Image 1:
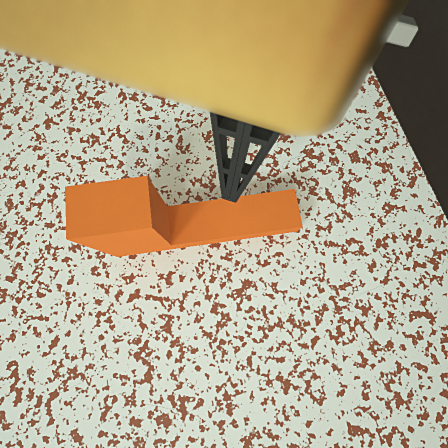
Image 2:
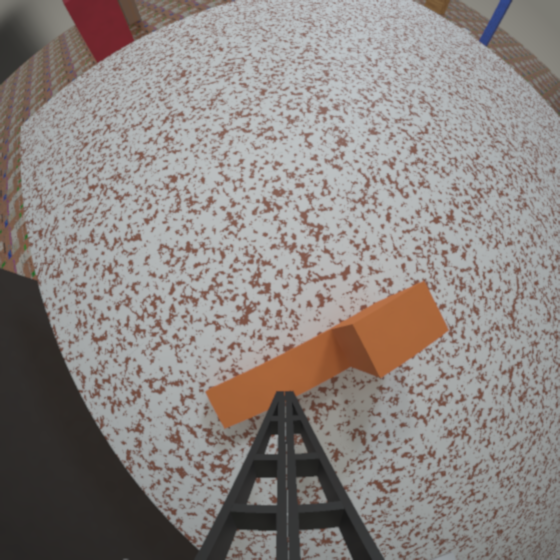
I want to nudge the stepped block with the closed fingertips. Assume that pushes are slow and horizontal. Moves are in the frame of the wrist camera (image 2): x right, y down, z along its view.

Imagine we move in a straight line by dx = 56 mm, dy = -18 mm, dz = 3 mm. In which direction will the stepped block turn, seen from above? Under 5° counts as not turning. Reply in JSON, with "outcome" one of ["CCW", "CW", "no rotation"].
{"outcome": "CCW"}
